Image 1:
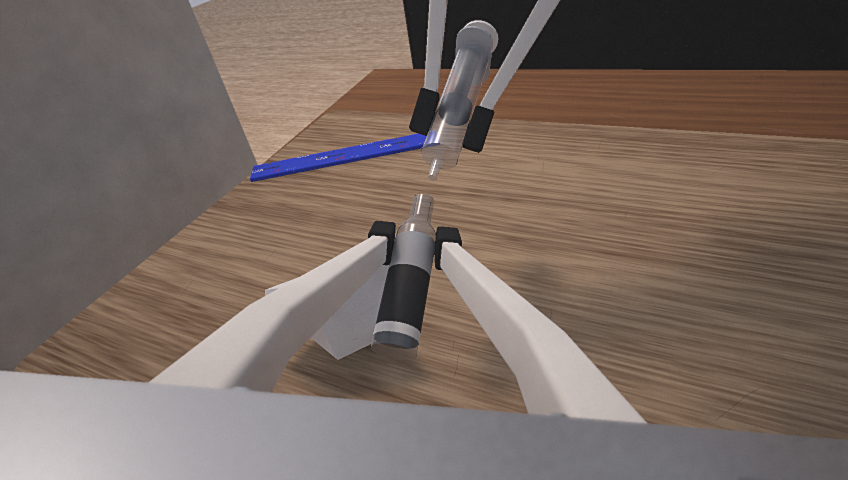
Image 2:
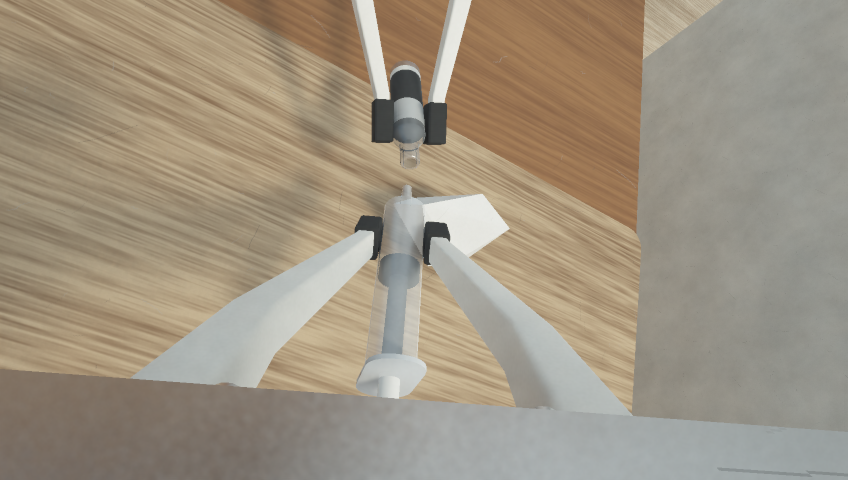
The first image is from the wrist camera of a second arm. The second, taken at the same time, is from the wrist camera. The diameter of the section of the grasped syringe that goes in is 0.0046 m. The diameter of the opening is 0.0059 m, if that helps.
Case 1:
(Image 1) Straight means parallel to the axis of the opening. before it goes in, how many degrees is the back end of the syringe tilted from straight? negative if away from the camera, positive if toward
+2°
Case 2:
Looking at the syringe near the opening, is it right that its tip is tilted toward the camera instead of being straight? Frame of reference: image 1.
No
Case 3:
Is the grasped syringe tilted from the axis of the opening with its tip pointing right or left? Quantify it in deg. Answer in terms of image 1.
6° left
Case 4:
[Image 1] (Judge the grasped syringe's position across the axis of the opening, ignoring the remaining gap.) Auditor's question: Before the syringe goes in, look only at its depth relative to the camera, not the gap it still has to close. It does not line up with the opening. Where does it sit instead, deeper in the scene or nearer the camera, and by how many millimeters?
Deeper in the scene, 1.3 mm
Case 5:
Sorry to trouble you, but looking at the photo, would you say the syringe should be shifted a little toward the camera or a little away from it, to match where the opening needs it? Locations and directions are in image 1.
toward
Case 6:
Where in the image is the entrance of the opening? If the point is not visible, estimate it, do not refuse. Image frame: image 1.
[423, 199]
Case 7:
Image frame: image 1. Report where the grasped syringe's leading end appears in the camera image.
[432, 177]
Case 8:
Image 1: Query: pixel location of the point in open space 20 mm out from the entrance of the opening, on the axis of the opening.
[431, 162]
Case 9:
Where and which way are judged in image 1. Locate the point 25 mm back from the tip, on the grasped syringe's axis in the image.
[446, 135]
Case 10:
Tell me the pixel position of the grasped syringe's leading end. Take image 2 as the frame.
[407, 187]
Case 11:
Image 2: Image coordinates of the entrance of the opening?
[410, 163]
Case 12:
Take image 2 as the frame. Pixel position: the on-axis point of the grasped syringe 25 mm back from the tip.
[402, 234]
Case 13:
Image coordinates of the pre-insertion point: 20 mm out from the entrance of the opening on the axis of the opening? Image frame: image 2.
[412, 198]
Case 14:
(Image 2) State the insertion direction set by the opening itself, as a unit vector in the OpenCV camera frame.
[-0.06, -0.82, 0.57]
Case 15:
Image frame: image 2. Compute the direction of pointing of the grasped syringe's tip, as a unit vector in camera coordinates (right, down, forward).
[0.04, -0.79, 0.61]
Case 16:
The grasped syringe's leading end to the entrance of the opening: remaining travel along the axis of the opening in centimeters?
1.30 cm
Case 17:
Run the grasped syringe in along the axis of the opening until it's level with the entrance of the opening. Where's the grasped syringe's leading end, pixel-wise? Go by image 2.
[405, 165]
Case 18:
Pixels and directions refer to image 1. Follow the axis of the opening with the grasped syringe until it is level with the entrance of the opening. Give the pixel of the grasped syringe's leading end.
[427, 202]
